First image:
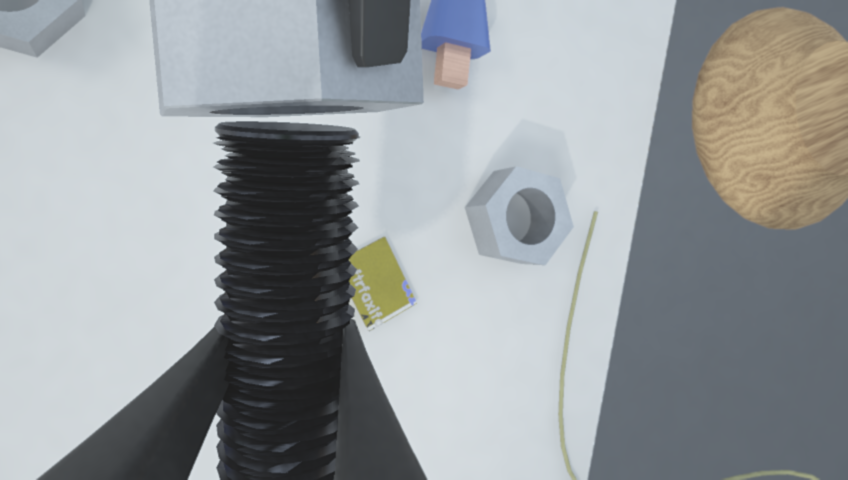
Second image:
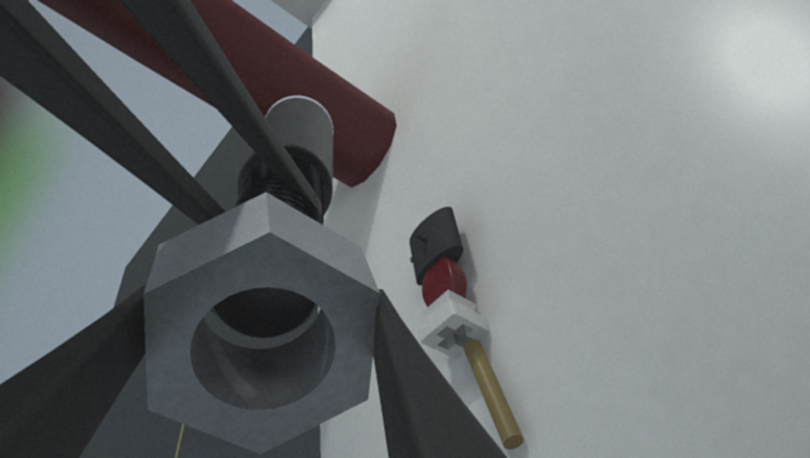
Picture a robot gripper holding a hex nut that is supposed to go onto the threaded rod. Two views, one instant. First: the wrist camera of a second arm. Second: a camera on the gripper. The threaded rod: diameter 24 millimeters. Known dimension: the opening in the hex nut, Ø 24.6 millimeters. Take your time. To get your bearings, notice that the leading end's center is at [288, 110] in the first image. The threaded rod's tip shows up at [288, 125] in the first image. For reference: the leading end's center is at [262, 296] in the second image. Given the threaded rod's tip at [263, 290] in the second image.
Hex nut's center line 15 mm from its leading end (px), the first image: [282, 15]
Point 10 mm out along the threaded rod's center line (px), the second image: [258, 314]
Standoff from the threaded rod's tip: 2.4 mm
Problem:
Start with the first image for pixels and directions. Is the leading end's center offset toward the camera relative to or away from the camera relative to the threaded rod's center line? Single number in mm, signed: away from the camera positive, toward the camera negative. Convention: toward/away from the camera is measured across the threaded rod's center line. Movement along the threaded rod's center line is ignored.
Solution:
0.0
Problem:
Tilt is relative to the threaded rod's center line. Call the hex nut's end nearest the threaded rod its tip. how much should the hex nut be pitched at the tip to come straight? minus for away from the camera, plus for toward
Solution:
-5°
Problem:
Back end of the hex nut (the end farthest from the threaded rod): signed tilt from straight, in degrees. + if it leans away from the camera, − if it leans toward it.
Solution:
5°
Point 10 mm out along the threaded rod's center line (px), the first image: [289, 62]
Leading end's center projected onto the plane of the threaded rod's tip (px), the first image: [288, 125]
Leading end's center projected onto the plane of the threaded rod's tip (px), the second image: [263, 290]
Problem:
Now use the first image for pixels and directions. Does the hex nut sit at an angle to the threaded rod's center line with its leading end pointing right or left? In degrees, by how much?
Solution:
Right, 4°
